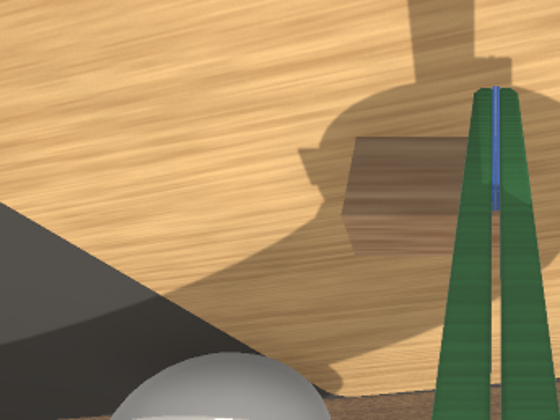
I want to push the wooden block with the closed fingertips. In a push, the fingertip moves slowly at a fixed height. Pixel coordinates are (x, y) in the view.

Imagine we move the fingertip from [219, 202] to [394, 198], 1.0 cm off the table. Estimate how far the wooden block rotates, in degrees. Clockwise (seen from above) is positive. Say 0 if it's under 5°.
-6
